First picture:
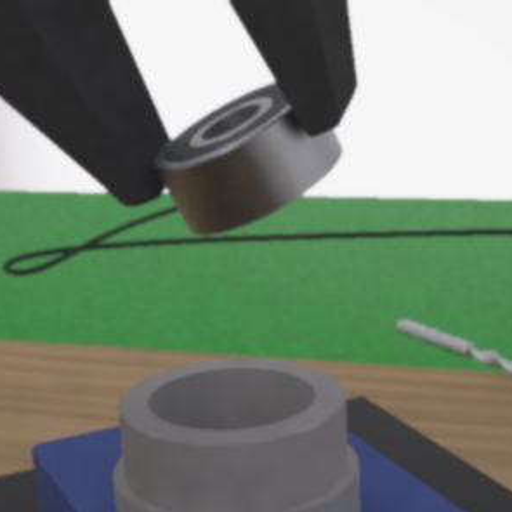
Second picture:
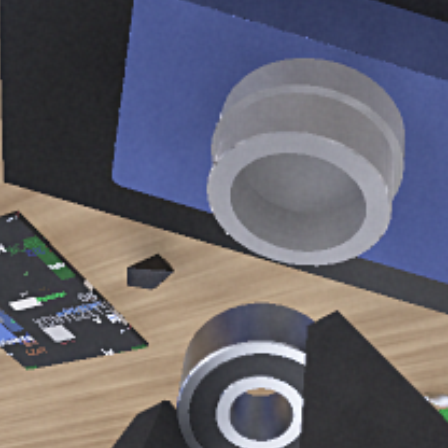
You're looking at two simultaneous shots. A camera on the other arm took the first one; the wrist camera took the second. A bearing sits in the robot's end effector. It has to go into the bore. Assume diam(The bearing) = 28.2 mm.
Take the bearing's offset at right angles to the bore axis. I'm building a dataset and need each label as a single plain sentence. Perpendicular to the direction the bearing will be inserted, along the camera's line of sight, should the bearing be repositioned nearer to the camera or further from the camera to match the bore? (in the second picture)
It should be repositioned nearer to the camera.
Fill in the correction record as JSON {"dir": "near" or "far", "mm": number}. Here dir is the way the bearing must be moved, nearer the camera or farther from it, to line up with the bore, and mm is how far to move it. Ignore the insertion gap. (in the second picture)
{"dir": "near", "mm": 8.2}
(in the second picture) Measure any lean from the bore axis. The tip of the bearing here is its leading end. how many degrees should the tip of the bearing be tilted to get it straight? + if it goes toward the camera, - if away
+23.8°
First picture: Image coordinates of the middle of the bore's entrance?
(231, 397)
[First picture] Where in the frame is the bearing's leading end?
(264, 186)
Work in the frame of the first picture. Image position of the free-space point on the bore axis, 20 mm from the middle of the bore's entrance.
(224, 284)
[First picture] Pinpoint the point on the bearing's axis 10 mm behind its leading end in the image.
(236, 132)
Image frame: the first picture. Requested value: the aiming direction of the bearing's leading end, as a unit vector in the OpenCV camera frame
[0.46, 0.78, 0.42]
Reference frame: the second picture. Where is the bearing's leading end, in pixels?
(260, 371)
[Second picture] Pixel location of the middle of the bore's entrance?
(297, 205)
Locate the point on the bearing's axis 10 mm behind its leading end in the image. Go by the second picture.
(261, 407)
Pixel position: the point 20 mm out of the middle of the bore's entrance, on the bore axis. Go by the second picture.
(282, 279)
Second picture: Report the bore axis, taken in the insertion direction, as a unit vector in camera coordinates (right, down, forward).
[0.18, -0.66, 0.73]
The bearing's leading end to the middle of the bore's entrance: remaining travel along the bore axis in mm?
35.0 mm
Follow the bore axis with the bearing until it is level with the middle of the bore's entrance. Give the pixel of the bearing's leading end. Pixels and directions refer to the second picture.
(289, 230)
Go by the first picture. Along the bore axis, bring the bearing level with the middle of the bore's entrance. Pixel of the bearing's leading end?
(273, 386)
